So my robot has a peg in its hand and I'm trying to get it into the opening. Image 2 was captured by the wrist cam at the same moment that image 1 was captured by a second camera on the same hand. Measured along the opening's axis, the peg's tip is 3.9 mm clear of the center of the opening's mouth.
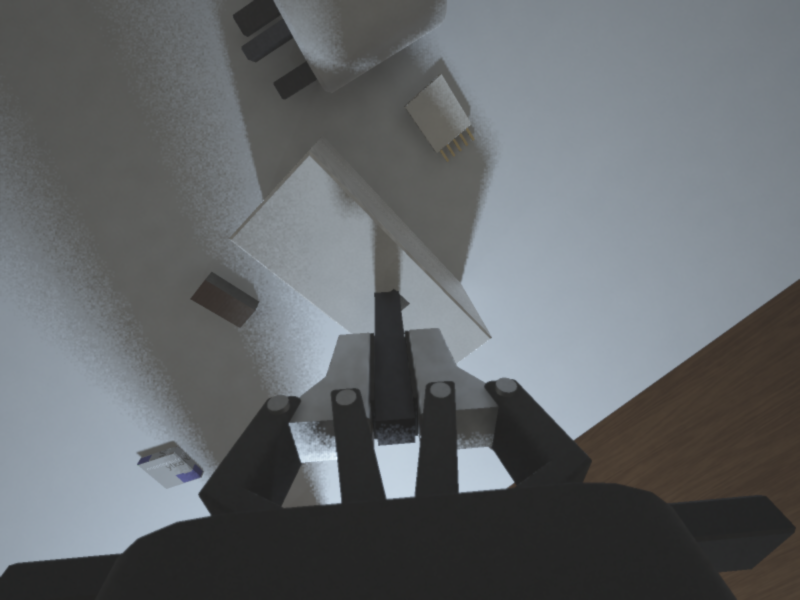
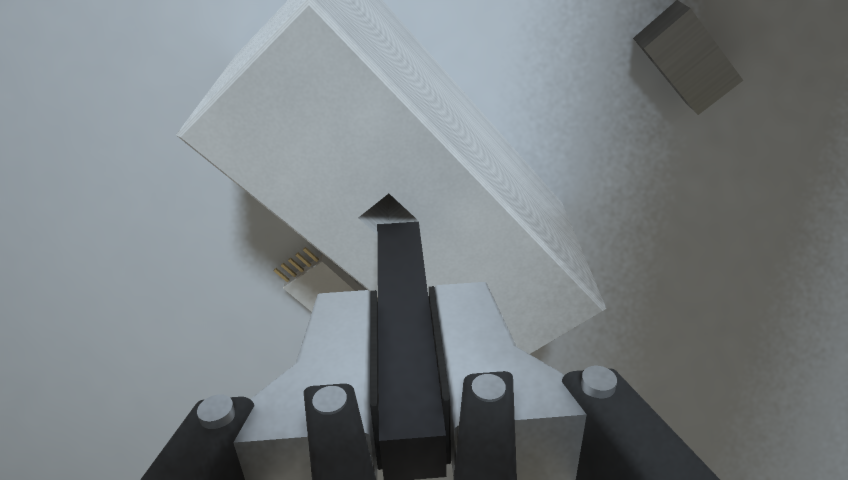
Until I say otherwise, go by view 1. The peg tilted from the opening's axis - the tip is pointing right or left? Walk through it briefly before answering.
Tip at x=387, y=302
50 mm back along its center line: x=394, y=409
If it were straight, that would be at x=403, y=403
The difference has a component of 10.4 px left
At about 4.03 px/mm, that's 10.4 / 4.03 = 2.6 mm
Its rear end leans asin(2.6 / 50) = 3° that way, so its tip points right
So: right

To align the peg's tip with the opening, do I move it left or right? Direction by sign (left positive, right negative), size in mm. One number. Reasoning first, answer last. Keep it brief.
Tip at x=387, y=302, opening at x=393, y=303
Gap along the axis ≈ 3.9 mm
Pushed straight in, it lands at x=386, y=297
Its miss has a component of 5.3 px left
Scale that way ≈ 2.61 px/mm
Offset = 5.3 / 2.61 = 2.0 mm
So: -2.0

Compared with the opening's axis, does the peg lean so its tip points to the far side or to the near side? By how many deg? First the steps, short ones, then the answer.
If it were straight, the peg would be seen about 30° from end-on
It's seen about 33° from end-on
Its rear end leans 33 - 30 = 3° to the far side, so its tip points to the near side
So: 3° to the near side

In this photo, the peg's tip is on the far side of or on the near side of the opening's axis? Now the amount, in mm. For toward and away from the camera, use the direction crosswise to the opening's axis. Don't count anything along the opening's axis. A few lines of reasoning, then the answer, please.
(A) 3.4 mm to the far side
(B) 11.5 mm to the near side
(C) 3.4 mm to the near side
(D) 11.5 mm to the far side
View 1: tip at x=387, y=302, opening at x=393, y=303
View 2: tip at x=399, y=240, opening at x=388, y=219
Let g be the gap along the axis, d the offset away from view 1's camera, and s the offset to the right in view 1
s ≈ -2.0 mm
In view 1 it looks -1.0 mm out along the axis: 0.51 g + 0.86 d + 0.01 s = -1.0
In view 2 it looks 4.6 mm out along the axis: 0.55 g - 0.82 d + 0.17 s = 4.6
Solving: g = 3.9 mm, d = -3.4 mm
So: C
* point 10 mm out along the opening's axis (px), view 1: x=395, y=317
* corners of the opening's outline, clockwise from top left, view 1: x=375, y=304, x=393, y=288, x=410, y=303, x=392, y=318
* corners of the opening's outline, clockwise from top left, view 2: x=357, y=217, x=388, y=193, x=418, y=220, x=387, y=243
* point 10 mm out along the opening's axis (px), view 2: x=386, y=245
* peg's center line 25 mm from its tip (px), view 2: x=404, y=313
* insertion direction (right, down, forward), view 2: [-0.02, -0.57, 0.82]
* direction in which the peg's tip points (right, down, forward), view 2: [-0.07, -0.53, 0.84]
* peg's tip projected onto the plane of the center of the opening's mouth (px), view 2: x=399, y=230

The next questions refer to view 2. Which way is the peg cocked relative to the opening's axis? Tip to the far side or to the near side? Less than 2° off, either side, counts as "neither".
far side
